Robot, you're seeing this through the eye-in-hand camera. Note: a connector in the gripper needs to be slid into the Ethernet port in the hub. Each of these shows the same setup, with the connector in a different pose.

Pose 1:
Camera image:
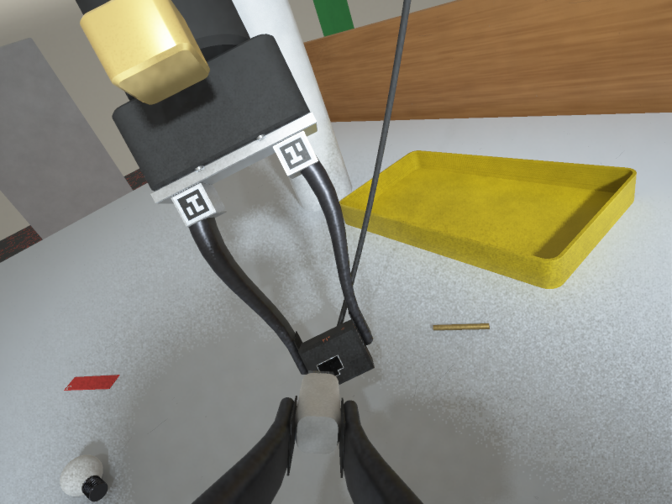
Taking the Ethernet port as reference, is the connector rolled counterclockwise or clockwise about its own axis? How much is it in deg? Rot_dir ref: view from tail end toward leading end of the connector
29.3° clockwise
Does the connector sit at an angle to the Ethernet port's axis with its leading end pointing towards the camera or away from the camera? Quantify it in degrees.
1.6° away
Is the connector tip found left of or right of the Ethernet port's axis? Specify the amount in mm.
3.7 mm left
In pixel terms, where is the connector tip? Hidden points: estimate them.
[320, 378]
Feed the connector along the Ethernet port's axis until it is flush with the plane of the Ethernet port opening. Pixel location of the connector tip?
[323, 363]
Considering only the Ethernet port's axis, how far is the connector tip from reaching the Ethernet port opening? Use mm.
22.6 mm

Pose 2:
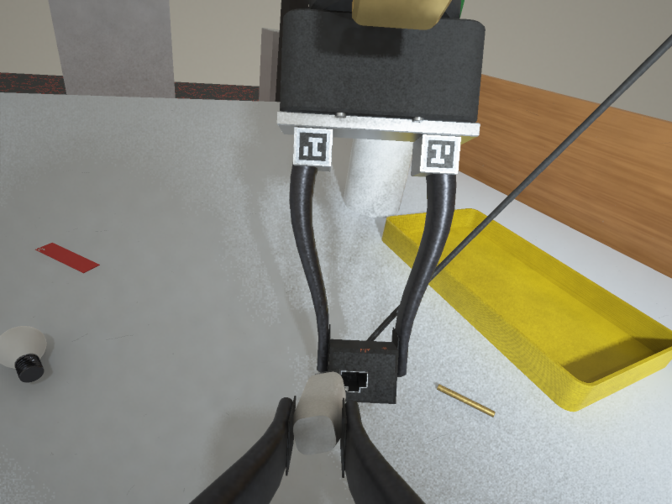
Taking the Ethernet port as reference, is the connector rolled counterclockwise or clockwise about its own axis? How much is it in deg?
14.8° counterclockwise
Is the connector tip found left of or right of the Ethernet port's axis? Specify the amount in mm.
11.4 mm left
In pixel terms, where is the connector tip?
[329, 377]
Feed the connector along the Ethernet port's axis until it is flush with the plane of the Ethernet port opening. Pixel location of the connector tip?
[329, 377]
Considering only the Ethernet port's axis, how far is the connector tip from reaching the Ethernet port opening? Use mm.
0.7 mm

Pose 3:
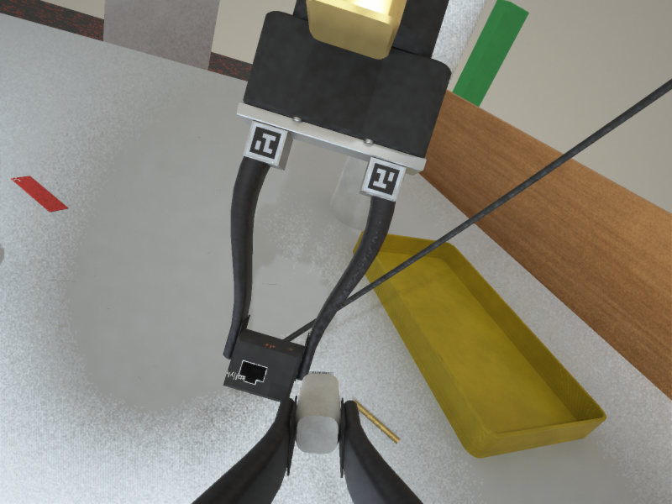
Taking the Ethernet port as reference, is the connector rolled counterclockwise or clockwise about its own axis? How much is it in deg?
13.8° counterclockwise
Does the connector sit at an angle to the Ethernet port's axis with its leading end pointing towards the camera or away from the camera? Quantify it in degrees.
0.0°
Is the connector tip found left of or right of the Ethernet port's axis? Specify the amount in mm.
31.1 mm right
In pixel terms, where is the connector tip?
[320, 378]
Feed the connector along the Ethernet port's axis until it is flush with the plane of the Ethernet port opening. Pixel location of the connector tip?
[320, 374]
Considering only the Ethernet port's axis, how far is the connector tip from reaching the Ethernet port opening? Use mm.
7.0 mm

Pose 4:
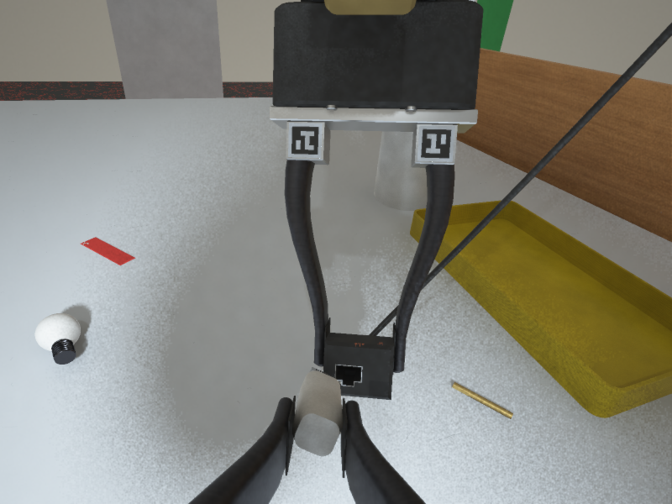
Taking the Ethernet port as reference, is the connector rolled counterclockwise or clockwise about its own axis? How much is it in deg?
20.3° clockwise
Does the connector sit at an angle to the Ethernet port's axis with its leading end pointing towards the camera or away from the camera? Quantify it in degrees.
3.0° away
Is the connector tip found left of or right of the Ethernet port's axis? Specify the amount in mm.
11.5 mm left
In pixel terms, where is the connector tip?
[320, 378]
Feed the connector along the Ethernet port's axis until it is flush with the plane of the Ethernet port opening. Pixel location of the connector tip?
[321, 376]
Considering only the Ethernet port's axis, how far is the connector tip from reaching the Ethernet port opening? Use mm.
1.6 mm

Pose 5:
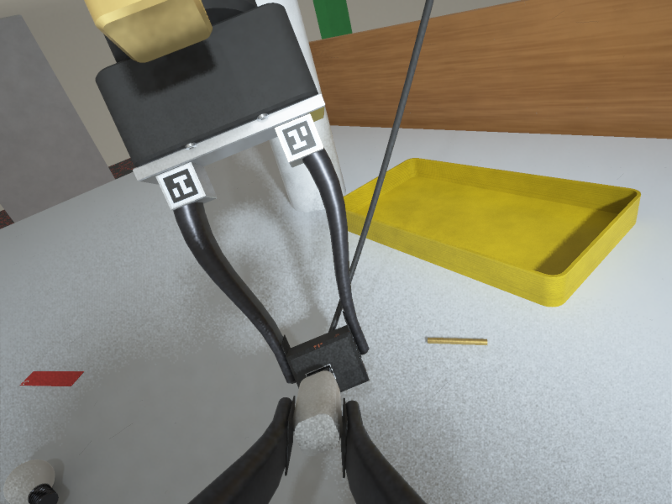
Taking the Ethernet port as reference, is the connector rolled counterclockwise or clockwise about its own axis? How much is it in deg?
0.0°
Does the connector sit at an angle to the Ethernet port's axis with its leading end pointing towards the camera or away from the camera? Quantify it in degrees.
0.1° away
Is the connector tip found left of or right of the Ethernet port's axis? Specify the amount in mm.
0.0 mm
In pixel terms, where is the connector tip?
[320, 378]
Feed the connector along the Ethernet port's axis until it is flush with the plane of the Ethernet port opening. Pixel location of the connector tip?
[320, 376]
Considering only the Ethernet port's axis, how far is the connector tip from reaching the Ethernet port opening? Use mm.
2.3 mm

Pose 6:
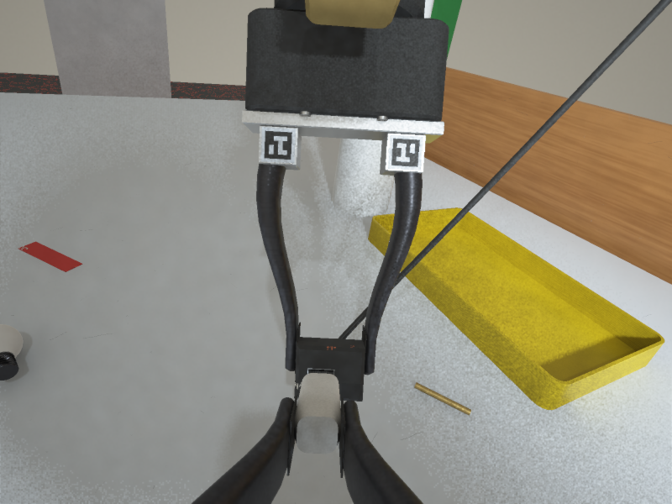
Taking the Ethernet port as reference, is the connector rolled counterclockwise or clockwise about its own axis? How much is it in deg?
0.0°
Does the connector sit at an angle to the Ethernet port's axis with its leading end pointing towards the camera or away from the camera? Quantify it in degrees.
0.0°
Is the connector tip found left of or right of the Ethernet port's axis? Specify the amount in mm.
0.0 mm
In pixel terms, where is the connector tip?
[320, 378]
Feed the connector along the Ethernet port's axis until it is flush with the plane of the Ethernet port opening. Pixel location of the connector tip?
[320, 376]
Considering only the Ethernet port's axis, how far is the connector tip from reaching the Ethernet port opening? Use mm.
1.6 mm

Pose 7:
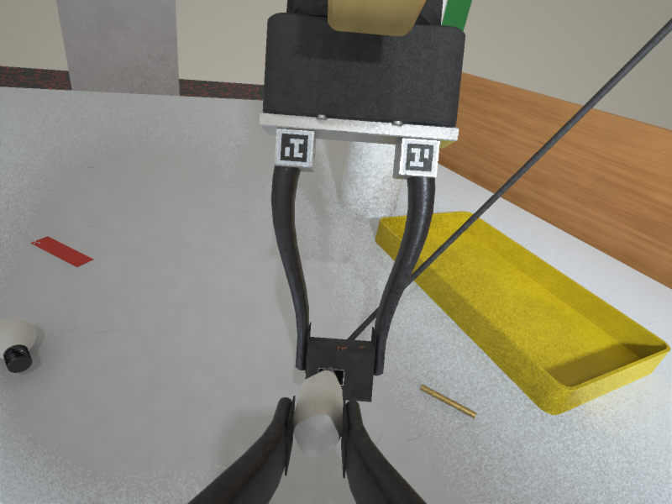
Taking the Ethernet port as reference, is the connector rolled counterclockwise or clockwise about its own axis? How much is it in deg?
30.1° counterclockwise
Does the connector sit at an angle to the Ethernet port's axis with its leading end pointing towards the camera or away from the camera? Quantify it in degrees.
0.1° towards
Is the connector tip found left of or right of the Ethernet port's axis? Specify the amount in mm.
3.4 mm left
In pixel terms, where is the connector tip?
[323, 377]
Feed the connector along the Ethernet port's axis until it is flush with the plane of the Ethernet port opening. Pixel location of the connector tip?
[323, 375]
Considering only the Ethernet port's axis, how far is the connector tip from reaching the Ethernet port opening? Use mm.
4.3 mm

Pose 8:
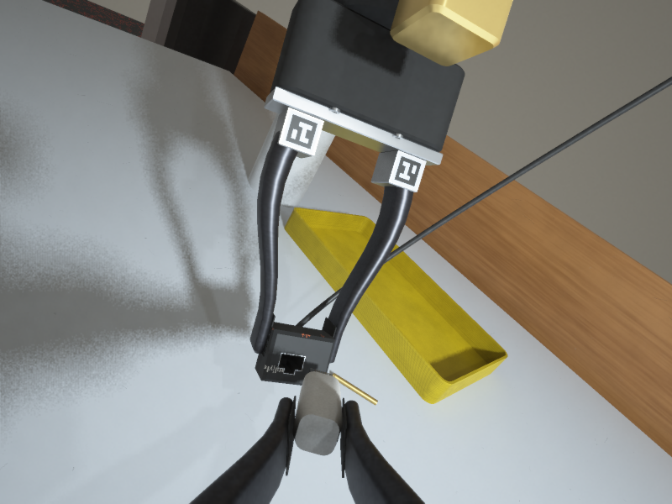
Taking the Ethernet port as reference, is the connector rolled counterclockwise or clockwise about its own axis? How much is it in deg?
1.7° clockwise
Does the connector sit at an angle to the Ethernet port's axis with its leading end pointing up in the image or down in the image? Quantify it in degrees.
4.1° down
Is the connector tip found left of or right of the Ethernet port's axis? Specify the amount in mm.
10.4 mm right
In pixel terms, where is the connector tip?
[320, 378]
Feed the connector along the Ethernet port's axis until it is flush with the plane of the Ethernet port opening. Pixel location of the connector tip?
[312, 368]
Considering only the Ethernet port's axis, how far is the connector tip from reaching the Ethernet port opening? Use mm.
12.7 mm
